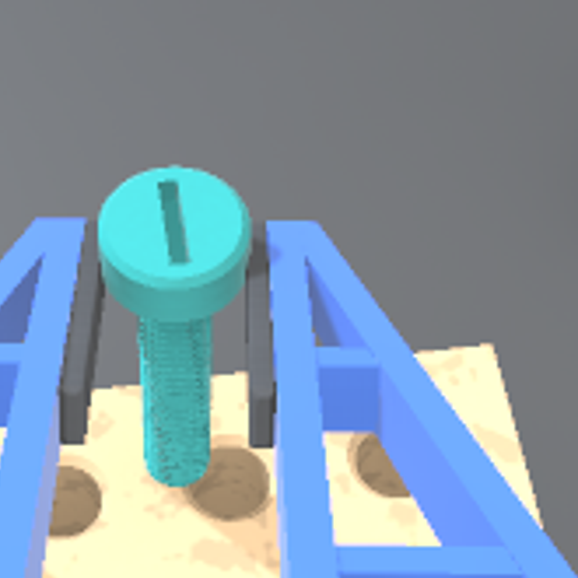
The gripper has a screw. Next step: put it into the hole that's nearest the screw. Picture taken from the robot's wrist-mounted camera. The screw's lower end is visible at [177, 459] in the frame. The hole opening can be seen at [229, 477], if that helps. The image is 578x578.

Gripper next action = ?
Shift the screw 4.7 mm right and 1.6 mm closer to the camera. Then guide it straight in.
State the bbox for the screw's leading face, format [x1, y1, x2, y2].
[144, 431, 209, 488]
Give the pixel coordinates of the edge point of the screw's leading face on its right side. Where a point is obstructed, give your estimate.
[209, 460]
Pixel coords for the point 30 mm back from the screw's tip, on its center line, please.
[174, 264]
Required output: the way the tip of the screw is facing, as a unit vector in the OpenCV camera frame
[0.02, 0.59, 0.80]
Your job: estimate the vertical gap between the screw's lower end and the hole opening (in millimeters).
0.2 mm
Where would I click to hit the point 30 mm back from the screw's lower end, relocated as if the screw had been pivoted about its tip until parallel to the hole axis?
[174, 264]
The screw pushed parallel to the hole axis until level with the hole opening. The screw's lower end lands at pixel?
[177, 460]
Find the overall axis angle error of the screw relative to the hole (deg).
0°
